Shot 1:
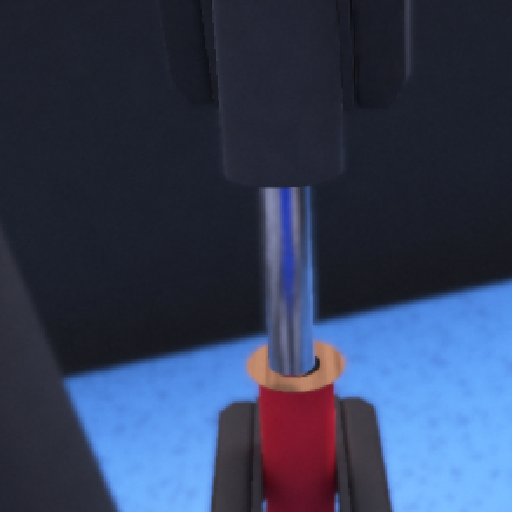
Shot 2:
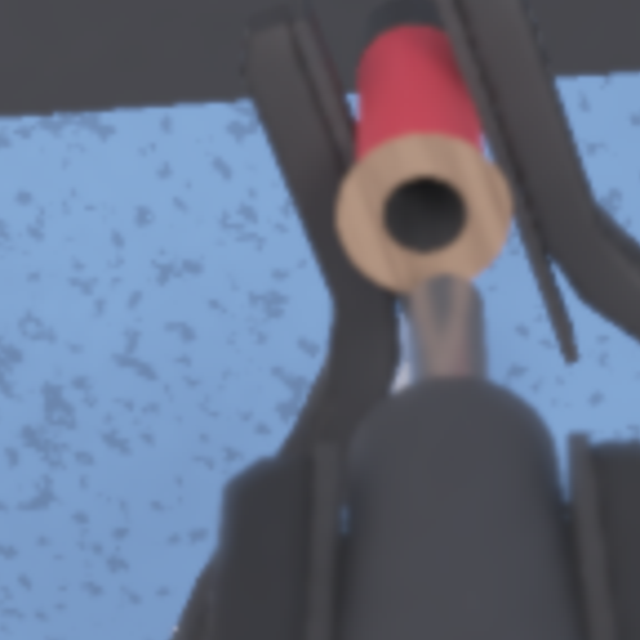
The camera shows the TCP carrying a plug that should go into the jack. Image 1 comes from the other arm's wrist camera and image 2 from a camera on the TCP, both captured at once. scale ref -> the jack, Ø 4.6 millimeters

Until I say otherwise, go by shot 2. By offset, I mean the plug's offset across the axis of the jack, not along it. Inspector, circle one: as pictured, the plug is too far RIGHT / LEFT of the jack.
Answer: Right
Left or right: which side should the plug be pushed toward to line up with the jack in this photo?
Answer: left
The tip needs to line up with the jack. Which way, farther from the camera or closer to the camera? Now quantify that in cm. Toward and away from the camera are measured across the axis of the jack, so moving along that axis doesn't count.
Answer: 0.42 cm closer
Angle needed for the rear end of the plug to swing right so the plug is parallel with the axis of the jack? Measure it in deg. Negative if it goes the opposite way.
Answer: 1.0
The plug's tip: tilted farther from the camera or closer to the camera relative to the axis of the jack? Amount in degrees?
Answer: 3.0 deg farther
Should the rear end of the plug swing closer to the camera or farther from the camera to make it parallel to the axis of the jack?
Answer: Farther
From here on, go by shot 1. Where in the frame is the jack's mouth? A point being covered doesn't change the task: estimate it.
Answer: (295, 364)
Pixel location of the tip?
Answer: (292, 369)
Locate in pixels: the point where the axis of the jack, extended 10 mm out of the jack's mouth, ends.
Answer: (292, 266)
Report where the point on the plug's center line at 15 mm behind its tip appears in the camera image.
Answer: (285, 206)
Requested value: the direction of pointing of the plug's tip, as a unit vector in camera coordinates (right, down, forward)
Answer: [0.04, 0.93, 0.36]
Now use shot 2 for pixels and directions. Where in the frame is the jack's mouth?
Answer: (424, 214)
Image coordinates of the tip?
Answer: (446, 304)
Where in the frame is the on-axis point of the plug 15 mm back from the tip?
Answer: (452, 440)
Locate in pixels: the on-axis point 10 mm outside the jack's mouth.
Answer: (431, 302)
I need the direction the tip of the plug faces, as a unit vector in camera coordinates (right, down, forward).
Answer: [-0.01, -0.30, 0.95]
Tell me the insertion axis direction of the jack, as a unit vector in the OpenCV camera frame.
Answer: [-0.03, -0.35, 0.94]
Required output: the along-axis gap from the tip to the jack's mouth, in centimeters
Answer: 0.21
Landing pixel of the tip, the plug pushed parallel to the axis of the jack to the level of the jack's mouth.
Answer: (444, 285)
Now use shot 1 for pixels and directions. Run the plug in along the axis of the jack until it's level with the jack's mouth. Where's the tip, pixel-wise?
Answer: (293, 390)
